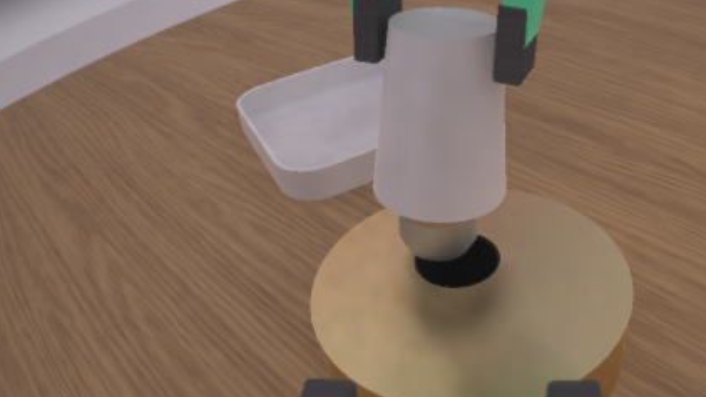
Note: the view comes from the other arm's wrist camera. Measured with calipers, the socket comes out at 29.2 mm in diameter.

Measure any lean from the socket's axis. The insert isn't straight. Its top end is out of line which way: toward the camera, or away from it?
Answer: away
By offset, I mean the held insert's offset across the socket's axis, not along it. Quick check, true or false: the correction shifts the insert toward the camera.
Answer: True
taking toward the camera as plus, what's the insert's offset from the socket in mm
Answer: -7.3 mm
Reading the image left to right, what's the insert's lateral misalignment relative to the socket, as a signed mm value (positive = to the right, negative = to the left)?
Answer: -6.4 mm
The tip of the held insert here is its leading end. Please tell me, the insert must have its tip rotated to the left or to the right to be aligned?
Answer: To the right.
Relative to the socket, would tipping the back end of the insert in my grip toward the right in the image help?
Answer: No
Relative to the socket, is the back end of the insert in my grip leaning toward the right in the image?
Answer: Yes
